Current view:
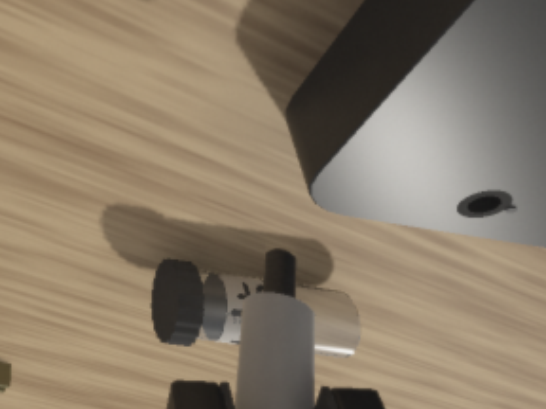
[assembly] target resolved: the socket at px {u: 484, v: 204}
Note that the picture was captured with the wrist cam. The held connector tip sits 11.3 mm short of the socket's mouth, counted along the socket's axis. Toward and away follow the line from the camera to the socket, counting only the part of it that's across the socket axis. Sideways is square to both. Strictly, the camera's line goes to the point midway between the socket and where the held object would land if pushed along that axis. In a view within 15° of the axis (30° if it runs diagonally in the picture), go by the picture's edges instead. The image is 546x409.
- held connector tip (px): (280, 253)
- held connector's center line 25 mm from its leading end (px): (274, 392)
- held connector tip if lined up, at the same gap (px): (512, 258)
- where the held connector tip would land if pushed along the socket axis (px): (267, 201)
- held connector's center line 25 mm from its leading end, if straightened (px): (318, 397)
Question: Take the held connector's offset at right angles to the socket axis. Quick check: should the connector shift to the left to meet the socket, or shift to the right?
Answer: It should shift to the right.
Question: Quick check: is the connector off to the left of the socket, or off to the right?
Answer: It's off to the left.
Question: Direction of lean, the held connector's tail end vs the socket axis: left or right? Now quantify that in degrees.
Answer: left, 14°
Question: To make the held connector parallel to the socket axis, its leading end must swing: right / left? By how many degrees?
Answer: left, 14°
